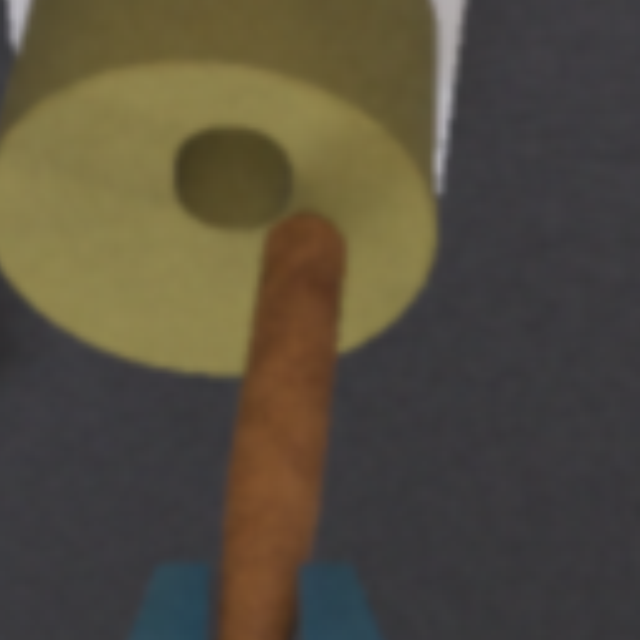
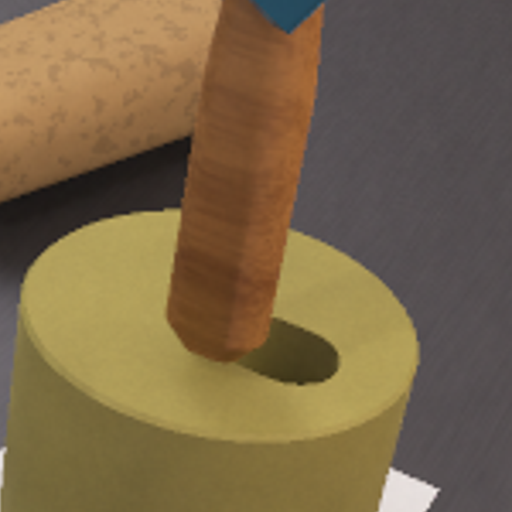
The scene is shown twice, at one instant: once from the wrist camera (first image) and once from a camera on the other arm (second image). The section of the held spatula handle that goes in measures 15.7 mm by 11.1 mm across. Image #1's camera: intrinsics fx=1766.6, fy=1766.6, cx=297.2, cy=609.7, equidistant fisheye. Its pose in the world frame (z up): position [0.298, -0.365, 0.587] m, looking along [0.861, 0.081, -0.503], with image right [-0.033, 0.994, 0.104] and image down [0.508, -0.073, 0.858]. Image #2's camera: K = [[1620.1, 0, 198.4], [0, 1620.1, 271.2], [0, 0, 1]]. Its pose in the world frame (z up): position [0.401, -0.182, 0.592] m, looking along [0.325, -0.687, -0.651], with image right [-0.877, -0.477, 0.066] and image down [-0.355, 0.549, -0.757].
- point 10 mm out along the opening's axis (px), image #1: (226, 234)
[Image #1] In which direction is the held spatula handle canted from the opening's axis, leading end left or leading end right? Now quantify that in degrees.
right, 2 degrees
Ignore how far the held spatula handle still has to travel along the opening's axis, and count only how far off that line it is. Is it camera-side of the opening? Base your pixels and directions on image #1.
No.
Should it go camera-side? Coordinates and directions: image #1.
Yes.
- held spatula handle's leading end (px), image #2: (212, 347)
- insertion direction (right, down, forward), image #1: [0.06, -0.86, 0.51]
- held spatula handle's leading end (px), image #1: (308, 234)
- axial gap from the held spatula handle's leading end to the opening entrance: 3 mm
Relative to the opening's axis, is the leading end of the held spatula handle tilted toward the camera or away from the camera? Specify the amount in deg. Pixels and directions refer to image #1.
toward, 1 degree
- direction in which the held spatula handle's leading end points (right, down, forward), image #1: [0.10, -0.86, 0.49]
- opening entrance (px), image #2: (276, 348)
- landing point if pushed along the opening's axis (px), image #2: (209, 364)
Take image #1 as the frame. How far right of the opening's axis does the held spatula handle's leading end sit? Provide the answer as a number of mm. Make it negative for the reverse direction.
11
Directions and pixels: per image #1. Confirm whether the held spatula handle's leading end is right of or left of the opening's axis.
right
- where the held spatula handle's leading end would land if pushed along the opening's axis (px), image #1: (309, 217)
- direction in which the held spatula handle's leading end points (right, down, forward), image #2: [-0.15, 0.86, 0.49]
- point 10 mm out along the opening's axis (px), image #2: (287, 294)
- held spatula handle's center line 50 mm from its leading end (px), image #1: (266, 550)
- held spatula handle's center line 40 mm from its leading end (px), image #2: (256, 100)
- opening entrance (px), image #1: (233, 180)
